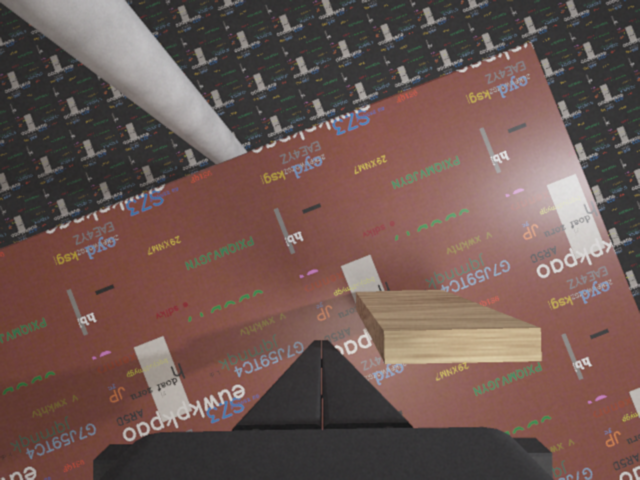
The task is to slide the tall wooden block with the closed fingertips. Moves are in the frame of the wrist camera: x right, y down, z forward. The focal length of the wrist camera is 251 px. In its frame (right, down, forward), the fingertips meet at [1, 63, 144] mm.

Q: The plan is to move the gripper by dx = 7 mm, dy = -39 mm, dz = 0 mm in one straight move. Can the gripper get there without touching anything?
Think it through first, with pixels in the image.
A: Path of the gripper's tip: [321, 350] to [334, 283]
Height above the table: 55 mm to 55 mm
Nothing is in the way.
Answer: Yes.

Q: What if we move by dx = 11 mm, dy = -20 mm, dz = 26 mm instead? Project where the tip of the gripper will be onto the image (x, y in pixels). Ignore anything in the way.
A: [337, 304]

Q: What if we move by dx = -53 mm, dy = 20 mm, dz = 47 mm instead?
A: [250, 349]
